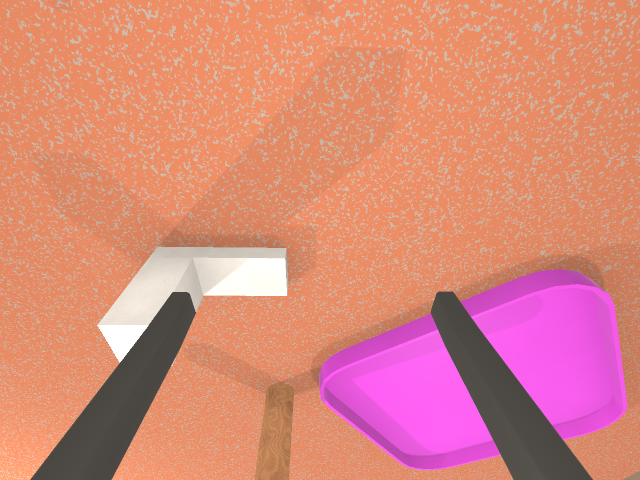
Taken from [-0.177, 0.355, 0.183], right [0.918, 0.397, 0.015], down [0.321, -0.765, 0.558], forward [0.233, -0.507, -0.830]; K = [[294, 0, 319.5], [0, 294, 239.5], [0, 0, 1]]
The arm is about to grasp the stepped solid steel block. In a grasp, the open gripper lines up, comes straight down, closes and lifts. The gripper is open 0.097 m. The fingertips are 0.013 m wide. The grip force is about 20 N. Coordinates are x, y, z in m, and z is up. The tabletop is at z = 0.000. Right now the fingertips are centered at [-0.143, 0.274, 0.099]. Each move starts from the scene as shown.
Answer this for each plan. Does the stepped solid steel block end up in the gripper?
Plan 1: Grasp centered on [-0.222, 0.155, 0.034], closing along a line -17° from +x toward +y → No.
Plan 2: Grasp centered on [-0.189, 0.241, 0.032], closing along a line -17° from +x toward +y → No.
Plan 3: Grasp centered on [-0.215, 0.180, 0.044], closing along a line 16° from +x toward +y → Yes.
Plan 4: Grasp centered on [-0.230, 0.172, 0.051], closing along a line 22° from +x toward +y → Yes.
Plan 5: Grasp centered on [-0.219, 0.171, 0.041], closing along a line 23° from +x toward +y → Yes.
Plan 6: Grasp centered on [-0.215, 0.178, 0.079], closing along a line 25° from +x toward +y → No.
